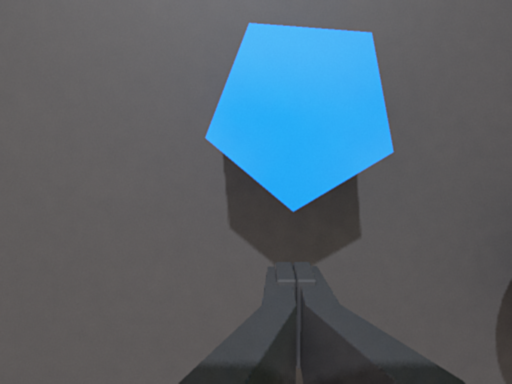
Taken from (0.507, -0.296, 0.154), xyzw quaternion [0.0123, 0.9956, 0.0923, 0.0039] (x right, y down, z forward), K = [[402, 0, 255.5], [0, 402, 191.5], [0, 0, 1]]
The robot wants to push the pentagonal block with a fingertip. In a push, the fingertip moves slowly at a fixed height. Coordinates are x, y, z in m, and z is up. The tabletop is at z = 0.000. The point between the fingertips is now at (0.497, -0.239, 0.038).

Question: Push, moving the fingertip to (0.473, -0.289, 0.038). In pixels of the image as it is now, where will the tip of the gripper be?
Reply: (374, 138)

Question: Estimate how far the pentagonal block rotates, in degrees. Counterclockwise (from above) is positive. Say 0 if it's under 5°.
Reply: 23

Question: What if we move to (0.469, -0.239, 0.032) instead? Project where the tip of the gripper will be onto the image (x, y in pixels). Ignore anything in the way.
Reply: (377, 293)

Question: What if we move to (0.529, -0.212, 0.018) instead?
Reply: (203, 346)
